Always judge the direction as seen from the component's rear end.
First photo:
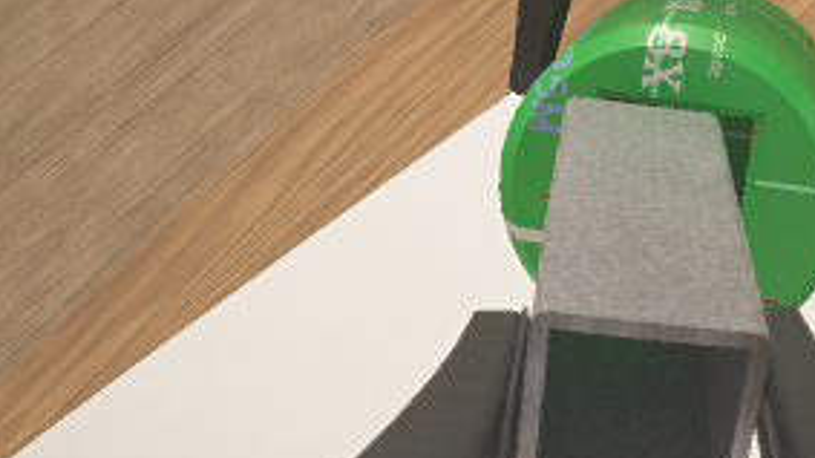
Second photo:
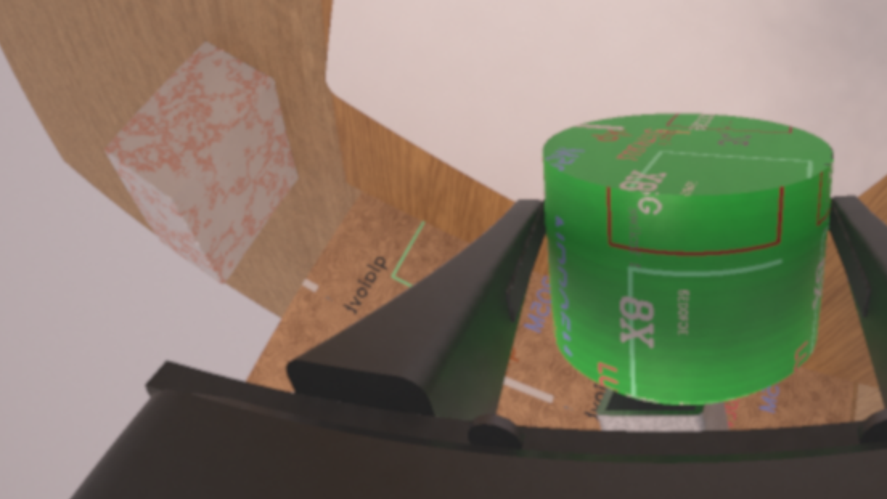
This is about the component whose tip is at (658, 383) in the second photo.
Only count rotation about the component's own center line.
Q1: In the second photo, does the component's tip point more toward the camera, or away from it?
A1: toward

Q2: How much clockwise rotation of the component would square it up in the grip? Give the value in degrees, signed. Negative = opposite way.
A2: -8
